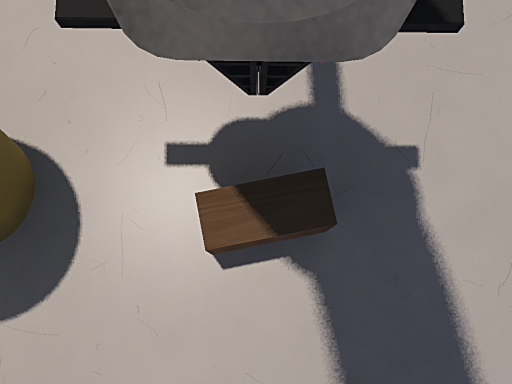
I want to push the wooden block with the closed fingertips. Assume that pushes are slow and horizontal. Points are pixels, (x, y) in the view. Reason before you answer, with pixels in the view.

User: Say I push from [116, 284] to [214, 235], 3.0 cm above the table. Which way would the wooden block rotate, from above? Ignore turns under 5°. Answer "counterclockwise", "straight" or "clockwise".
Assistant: Center of mass: [264, 214]
The line of the push goes through the center of mass.
That leaves almost no lever to turn it.
Answer: straight
